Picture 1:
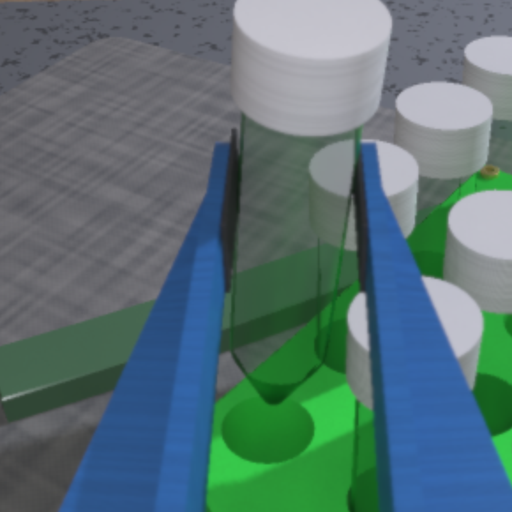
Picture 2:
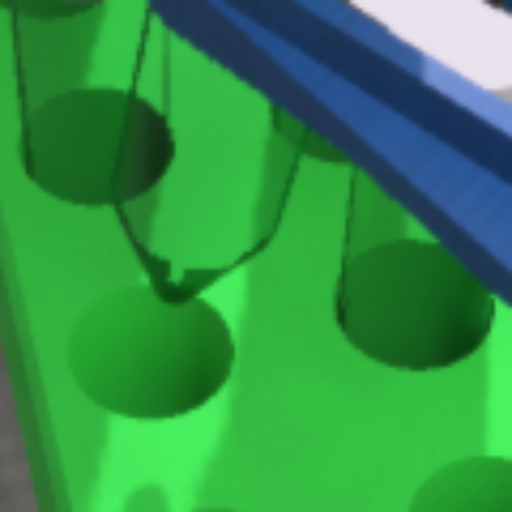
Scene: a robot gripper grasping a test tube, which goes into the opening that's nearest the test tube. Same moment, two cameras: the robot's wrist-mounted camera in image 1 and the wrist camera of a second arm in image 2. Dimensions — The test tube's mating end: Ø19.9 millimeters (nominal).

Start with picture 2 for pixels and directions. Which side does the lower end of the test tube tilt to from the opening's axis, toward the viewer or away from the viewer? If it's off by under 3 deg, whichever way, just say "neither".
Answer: neither

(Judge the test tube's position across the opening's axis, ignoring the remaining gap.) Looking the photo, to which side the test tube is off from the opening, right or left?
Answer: Right

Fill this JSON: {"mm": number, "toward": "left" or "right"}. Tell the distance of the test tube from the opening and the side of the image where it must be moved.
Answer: {"mm": 2.9, "toward": "left"}
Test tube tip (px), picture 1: (273, 396)
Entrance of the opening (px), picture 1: (267, 428)
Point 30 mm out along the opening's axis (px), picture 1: (264, 333)
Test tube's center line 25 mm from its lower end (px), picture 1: (280, 323)
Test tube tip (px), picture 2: (173, 288)
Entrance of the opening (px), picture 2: (150, 350)
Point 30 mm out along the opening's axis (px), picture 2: (148, 199)
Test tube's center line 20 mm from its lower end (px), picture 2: (200, 186)
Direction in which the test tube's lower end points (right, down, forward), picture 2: [-0.21, 0.51, 0.83]
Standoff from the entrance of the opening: 13.6 mm
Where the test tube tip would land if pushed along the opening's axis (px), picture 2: (173, 353)
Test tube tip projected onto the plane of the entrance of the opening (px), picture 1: (274, 436)

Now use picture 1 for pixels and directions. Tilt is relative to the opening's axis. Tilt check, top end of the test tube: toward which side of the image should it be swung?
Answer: Left

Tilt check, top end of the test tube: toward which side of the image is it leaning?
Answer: Right
